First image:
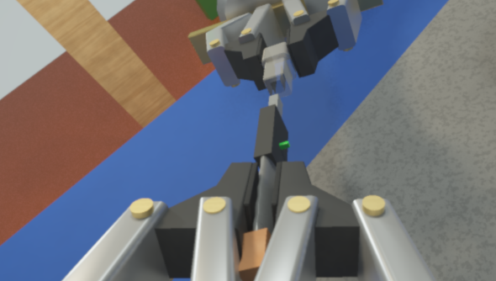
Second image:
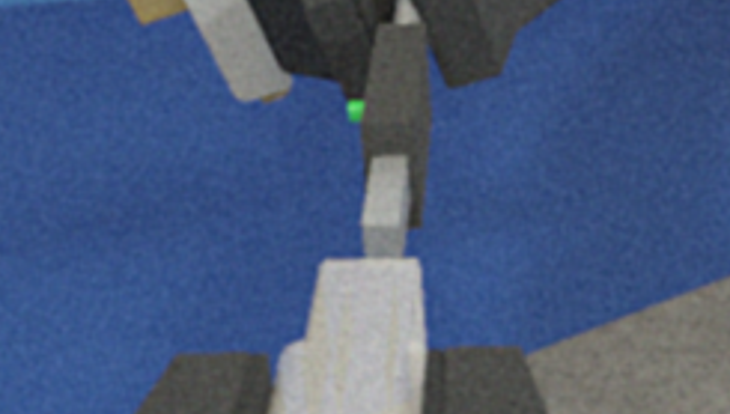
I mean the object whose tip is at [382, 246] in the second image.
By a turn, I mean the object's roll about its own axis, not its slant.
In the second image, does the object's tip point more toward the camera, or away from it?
Toward

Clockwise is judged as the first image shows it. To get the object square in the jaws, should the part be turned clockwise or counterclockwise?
Clockwise
